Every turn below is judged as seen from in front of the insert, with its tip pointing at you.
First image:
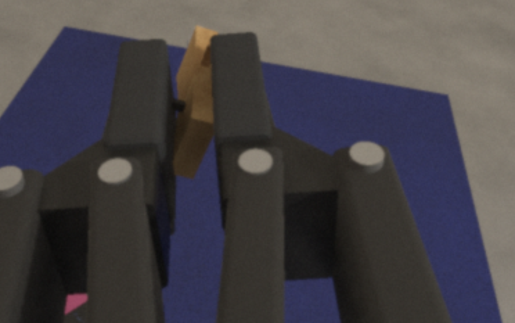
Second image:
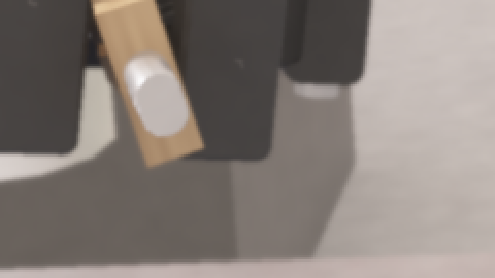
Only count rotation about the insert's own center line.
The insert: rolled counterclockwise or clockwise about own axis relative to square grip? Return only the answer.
counterclockwise
